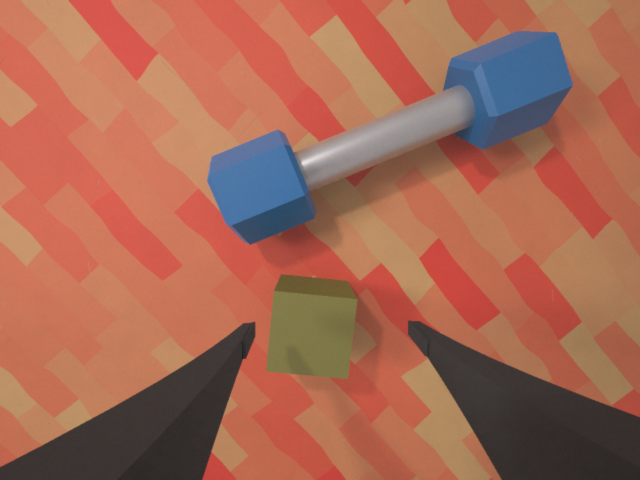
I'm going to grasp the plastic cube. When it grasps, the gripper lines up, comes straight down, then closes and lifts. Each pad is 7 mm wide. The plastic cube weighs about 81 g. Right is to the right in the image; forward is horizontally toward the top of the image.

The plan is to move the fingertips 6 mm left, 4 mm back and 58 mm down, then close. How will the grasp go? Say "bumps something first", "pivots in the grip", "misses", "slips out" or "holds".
holds
